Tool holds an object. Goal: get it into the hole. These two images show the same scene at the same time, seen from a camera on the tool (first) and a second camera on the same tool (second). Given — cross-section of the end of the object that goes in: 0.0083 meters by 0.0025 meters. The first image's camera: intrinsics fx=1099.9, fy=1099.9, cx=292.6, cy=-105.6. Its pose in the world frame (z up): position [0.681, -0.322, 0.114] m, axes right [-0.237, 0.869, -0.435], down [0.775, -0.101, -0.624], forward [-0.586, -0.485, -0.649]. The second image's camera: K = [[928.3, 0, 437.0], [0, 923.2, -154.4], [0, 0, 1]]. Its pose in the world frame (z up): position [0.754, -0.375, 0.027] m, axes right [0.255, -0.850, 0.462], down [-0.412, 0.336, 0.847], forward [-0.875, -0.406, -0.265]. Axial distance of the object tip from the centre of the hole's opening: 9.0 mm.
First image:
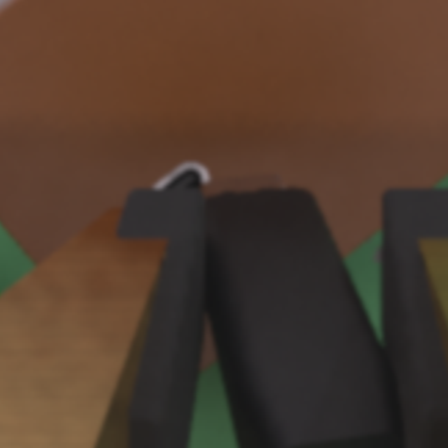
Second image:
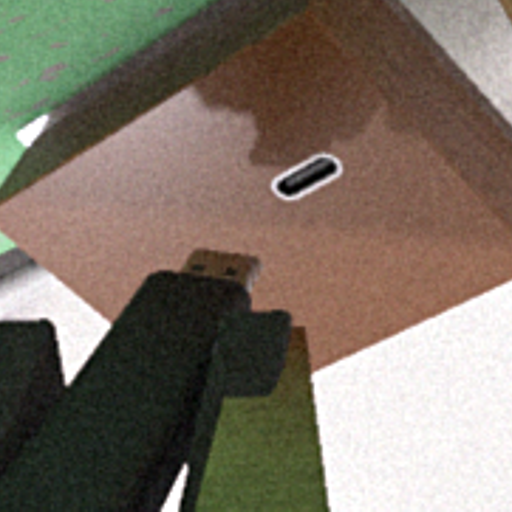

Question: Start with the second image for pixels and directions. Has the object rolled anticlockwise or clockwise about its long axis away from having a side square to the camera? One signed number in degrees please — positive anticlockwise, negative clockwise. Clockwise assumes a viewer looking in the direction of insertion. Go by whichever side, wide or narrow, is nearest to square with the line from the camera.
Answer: +29.2
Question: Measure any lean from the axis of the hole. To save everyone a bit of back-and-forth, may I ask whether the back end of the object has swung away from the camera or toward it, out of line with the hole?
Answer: Toward
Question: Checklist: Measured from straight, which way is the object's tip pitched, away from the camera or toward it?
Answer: The tip is pitched 9.2° away from the camera.
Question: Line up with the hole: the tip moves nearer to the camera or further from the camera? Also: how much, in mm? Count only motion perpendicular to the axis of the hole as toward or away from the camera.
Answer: nearer, 5.9 mm
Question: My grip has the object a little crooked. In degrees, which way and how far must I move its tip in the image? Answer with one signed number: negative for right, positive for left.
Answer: 8.7°
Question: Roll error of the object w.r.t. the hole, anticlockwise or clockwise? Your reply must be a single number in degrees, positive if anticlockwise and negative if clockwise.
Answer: -36.9
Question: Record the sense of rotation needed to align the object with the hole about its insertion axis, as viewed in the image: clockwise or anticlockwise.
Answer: anticlockwise
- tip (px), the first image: (241, 186)
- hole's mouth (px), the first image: (168, 197)
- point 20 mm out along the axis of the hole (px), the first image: (171, 274)
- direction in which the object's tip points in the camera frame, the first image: [-0.21, -0.26, 0.94]
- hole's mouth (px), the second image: (306, 176)
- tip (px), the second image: (227, 260)
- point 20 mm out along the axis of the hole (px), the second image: (262, 329)
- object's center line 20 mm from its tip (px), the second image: (137, 406)
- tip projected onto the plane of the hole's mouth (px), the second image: (249, 198)
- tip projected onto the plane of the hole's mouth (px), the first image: (235, 158)
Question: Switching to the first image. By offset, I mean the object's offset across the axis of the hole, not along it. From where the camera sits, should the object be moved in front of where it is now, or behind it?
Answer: behind
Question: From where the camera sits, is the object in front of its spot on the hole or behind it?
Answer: in front
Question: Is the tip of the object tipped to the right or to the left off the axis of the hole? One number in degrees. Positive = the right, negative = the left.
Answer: -4.1
